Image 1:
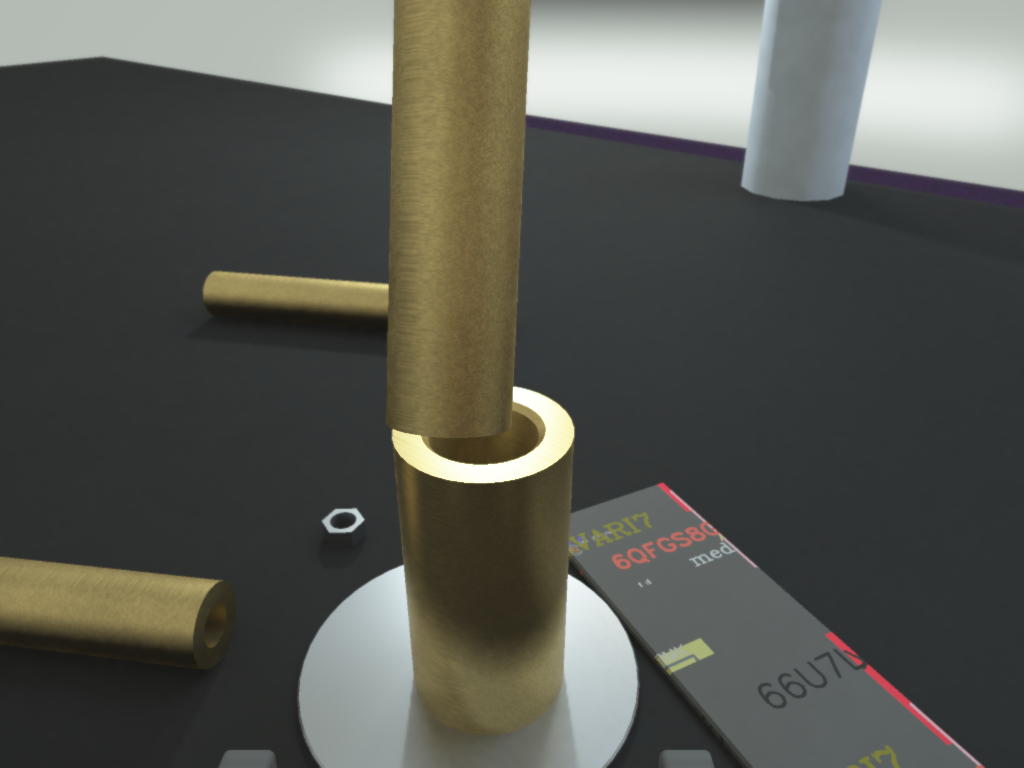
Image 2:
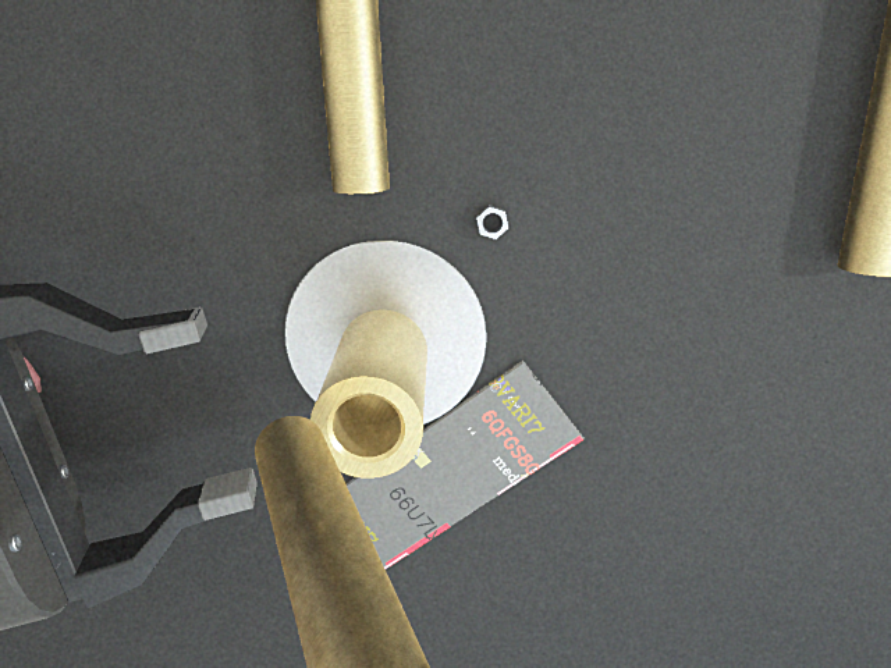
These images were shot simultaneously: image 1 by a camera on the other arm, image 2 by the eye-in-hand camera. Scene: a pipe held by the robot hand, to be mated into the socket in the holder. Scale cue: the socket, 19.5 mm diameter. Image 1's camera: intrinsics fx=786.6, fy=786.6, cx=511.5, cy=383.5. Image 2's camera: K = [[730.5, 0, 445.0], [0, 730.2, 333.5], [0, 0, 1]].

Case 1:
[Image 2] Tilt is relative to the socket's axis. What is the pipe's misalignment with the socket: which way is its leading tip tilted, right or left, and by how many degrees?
Left, 19 degrees
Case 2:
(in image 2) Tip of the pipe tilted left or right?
Left
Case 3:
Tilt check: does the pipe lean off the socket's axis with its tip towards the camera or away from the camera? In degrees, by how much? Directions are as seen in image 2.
away, 8°
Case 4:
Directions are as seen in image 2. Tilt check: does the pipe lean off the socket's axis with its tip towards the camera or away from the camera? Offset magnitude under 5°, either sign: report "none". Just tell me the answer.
away
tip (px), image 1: (449, 423)
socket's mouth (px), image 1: (483, 428)
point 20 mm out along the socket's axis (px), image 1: (480, 324)
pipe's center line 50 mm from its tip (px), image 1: (460, 65)
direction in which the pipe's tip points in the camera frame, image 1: [-0.04, 0.99, 0.16]
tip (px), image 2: (290, 447)
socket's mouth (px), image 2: (366, 428)
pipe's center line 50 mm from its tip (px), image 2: (327, 555)
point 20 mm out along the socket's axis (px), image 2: (358, 464)
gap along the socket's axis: 13 mm
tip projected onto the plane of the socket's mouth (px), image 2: (299, 426)
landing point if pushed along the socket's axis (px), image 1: (452, 492)
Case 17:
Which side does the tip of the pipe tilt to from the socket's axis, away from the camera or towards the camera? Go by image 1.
towards
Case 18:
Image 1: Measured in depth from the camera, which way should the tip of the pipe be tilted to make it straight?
Away from the camera
